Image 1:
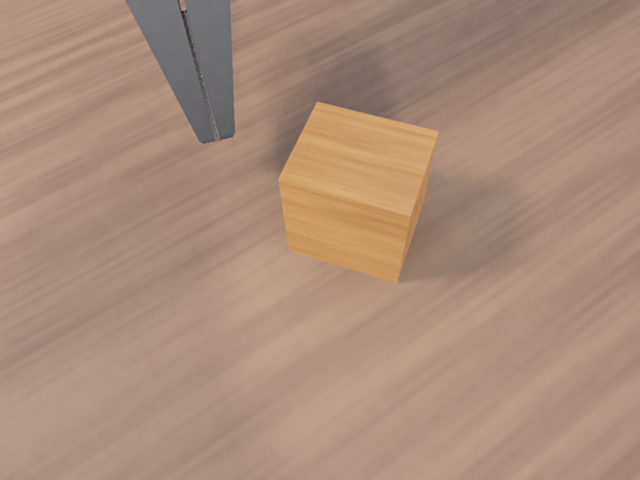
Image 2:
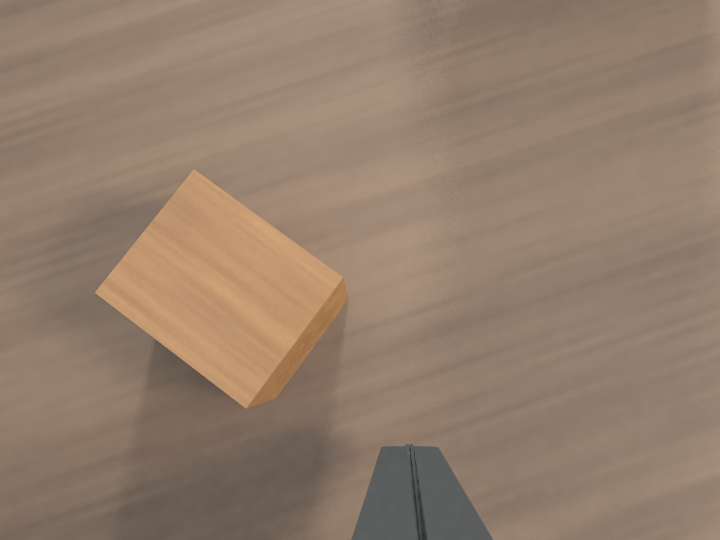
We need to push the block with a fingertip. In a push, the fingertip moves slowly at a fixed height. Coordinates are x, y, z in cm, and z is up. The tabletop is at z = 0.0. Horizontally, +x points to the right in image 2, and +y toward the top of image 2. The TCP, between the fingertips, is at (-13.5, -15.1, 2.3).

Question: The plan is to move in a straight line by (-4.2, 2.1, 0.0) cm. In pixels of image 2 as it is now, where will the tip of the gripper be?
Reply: (228, 365)

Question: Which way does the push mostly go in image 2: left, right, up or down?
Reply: left

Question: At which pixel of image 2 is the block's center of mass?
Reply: (239, 296)

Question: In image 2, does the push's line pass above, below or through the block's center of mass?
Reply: Below it

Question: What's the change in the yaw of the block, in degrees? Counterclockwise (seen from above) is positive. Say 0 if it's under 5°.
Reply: -28

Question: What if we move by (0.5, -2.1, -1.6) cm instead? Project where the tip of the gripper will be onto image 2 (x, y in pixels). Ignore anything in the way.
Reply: (425, 537)

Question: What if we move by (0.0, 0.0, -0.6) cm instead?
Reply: (407, 453)

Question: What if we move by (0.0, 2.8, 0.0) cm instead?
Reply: (407, 333)
